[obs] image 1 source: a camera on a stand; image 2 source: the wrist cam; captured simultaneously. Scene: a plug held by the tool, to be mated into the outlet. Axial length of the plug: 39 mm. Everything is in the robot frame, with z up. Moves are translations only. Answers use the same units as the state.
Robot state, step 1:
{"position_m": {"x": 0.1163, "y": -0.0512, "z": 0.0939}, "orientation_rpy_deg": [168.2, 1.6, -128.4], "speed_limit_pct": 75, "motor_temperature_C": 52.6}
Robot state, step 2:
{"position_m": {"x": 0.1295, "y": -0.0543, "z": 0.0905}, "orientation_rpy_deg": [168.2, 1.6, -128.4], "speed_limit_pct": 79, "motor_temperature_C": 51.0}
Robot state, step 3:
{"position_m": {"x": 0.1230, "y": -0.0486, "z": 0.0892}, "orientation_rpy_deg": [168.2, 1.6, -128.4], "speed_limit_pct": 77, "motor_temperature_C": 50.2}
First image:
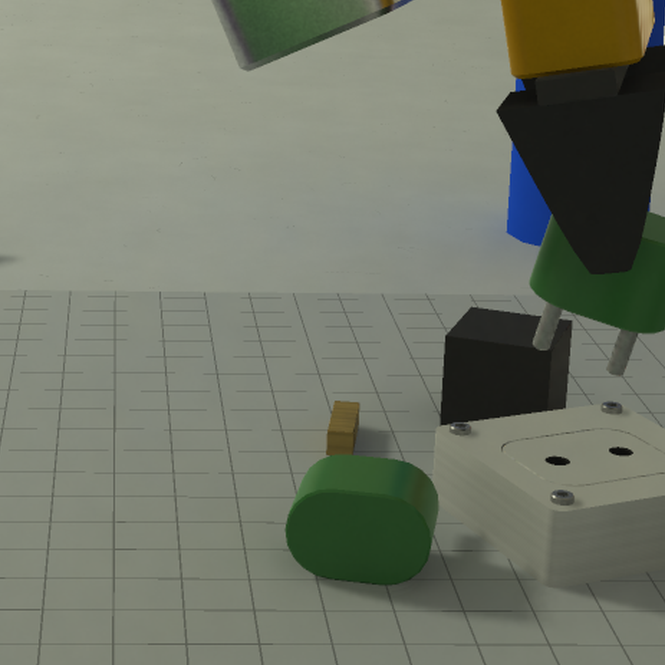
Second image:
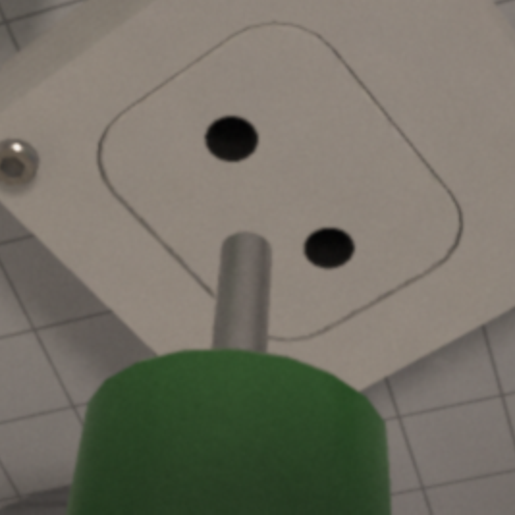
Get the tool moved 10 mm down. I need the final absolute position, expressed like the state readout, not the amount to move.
{"x": 0.1230, "y": -0.0486, "z": 0.0792}
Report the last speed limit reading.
77%
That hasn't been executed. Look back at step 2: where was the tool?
{"x": 0.1295, "y": -0.0543, "z": 0.0905}
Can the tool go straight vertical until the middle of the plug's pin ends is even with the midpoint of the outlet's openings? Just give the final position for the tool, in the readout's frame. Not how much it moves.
{"x": 0.1230, "y": -0.0486, "z": 0.0627}
